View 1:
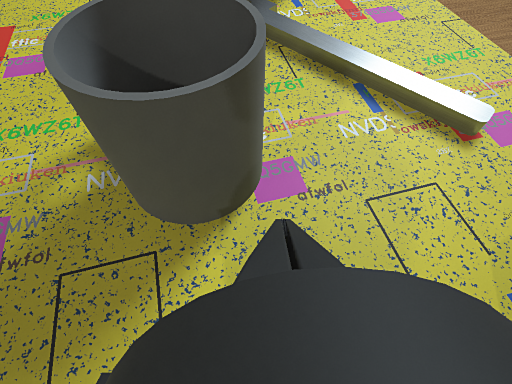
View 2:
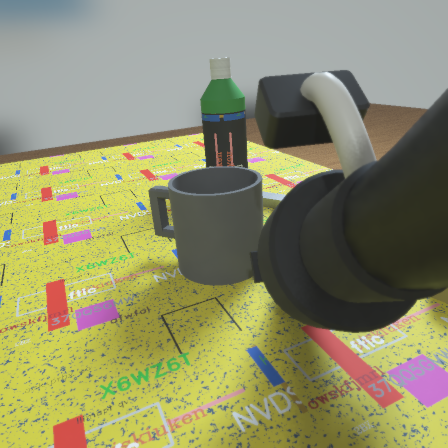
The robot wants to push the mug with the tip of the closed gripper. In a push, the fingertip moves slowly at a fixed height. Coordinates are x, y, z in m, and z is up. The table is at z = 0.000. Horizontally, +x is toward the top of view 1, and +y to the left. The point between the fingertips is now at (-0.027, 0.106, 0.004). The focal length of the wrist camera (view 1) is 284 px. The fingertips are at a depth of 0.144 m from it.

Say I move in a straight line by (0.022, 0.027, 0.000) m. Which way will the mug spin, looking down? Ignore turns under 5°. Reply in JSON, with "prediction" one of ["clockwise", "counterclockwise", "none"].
{"prediction": "none"}
